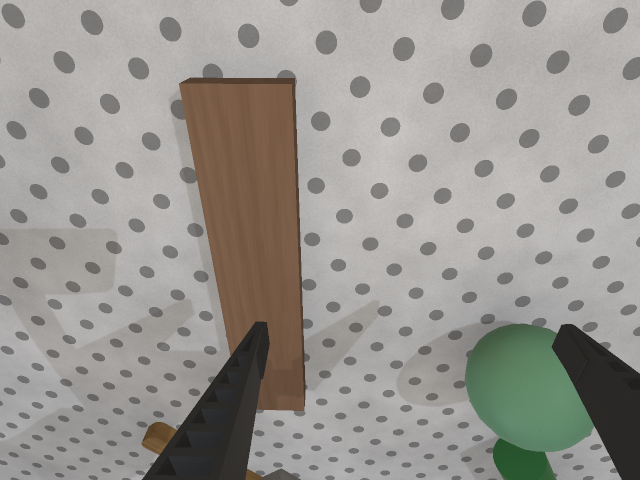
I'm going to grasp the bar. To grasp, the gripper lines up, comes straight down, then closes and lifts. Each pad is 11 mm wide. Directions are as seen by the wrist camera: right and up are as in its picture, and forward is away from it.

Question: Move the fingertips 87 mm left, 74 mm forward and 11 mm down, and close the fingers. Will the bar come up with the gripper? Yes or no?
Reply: No
